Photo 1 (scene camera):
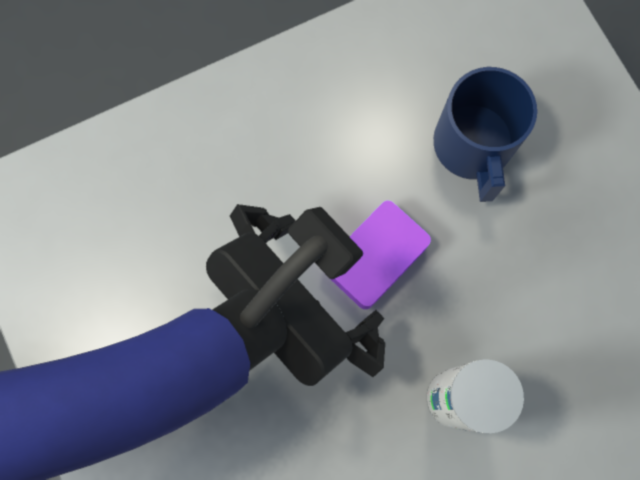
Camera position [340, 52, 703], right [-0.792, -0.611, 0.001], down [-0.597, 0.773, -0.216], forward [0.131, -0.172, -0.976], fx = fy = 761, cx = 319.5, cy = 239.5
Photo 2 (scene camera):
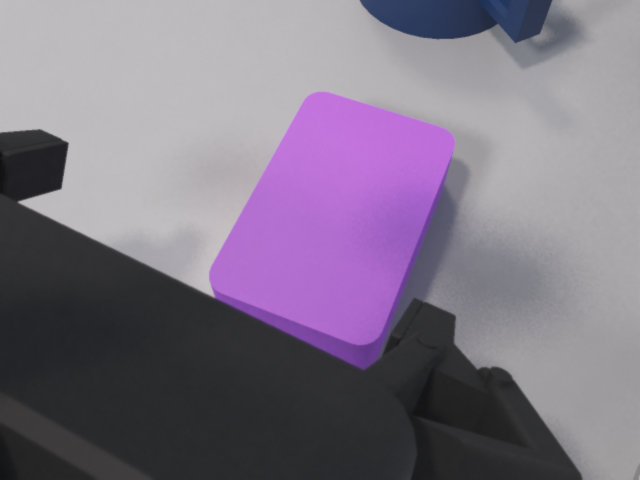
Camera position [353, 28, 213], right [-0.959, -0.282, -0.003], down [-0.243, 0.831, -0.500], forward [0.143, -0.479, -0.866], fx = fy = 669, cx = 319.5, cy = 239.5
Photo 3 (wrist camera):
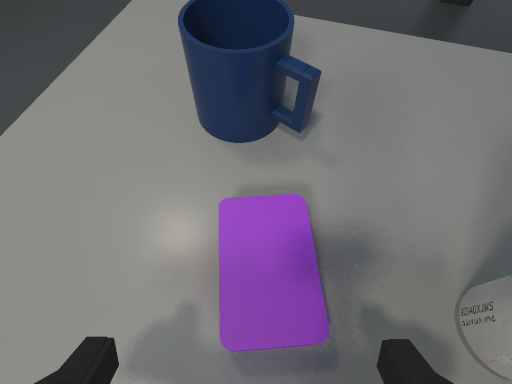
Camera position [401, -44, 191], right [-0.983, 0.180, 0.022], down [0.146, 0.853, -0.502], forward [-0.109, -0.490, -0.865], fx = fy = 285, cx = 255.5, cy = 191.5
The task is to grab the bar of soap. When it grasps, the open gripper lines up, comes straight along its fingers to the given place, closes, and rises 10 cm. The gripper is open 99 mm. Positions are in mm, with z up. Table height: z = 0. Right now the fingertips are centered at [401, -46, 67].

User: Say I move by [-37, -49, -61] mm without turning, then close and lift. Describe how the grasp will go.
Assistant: It's held firmly, and lifts cleanly.
